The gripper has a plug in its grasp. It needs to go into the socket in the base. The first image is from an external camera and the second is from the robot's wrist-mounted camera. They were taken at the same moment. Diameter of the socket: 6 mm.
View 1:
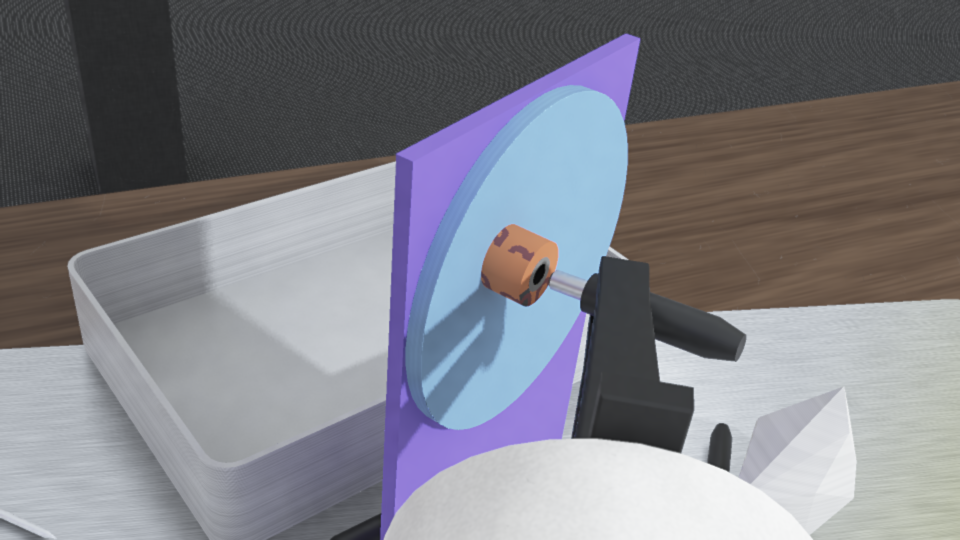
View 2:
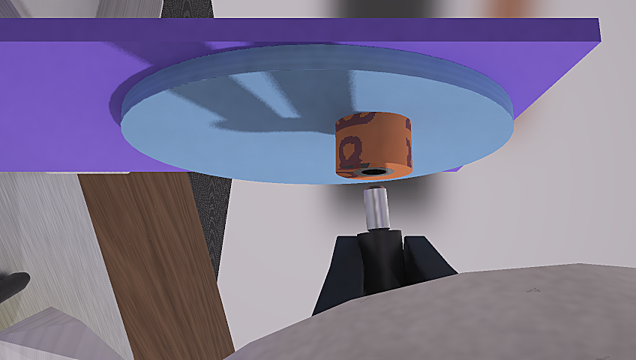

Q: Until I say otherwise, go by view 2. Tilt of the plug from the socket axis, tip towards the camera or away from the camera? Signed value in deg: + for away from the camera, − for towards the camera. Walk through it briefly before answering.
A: If it were straight, the plug would be seen about 79° from end-on
It's seen about 81° from end-on
Its tail end leans 81 - 79 = 2° away from the camera, so its tip points towards the camera
Answer: -2
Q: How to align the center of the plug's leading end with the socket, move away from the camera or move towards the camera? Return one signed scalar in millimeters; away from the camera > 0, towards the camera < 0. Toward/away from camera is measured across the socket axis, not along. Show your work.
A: View 2: tip at (374, 186), socket at (373, 171)
View 1: tip at (552, 278), socket at (539, 274)
Let g be the gap along the axis, d the offset away from view 2's camera, and s the offset to the right in view 2
s ≈ 0.0 mm
In view 2 it looks 3.6 mm out along the axis: 0.97 g + 0.23 d = 3.6
In view 1 it looks -0.4 mm across the axis (down is positive): -0.7 d - 0.71 s = -0.4
Solving: g = 3.6 mm, d = 0.6 mm
Answer: -0.6
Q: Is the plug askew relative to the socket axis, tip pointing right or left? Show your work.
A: Tip at (374, 186)
20 mm back along its center line: (382, 270)
If it were straight, that would be at (376, 271)
The difference has a component of 6.6 px right
At about 4.31 px/mm, that's 6.6 / 4.31 = 1.5 mm
Its tail end leans asin(1.5 / 20) = 4° that way, so its tip points left
Answer: left
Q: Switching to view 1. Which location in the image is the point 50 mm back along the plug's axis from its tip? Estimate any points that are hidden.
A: (738, 347)
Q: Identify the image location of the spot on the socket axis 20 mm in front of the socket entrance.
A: (606, 306)
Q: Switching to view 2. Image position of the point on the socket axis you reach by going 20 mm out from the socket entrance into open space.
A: (375, 255)
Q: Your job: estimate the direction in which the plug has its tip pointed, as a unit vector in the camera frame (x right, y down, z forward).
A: [-0.08, -0.98, 0.18]
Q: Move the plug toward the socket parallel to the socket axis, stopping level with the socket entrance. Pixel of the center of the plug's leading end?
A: (374, 172)
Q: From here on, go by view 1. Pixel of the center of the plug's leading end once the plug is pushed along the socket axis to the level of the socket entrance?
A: (540, 273)
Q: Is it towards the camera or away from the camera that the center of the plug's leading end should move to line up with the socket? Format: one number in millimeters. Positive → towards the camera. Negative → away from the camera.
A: +0.4
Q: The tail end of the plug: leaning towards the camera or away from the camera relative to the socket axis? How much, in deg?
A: towards, 1°
